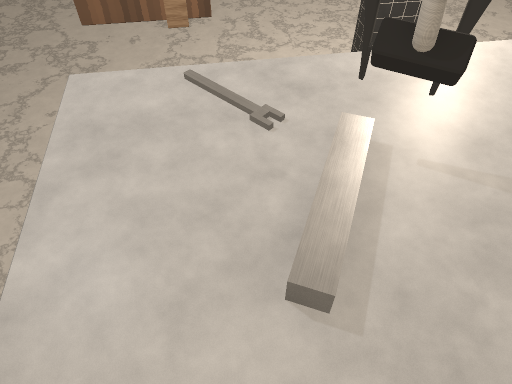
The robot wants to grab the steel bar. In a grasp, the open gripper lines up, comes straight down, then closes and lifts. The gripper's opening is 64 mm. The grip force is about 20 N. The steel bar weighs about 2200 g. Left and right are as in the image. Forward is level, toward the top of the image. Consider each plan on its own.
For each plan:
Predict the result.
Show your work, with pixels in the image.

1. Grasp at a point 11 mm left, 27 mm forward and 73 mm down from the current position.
Open fingertips: (337, 119) and (390, 133)
Their height above the table: 15 mm
Way in: clear.
The fingers overlap it by 17 mm from their tips.
They meet a corner or a slope.
That's too steep for friction to hold.
Answer: It slips out as the fingers close.

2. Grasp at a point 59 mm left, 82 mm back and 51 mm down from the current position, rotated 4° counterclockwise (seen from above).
Open fingertips: (307, 171) and (374, 188)
Their height above the table: 38 mm
Way in: clear.
Between the pads: nothing. They close 6 mm short of it.
Answer: The fingers miss it, and close on air.
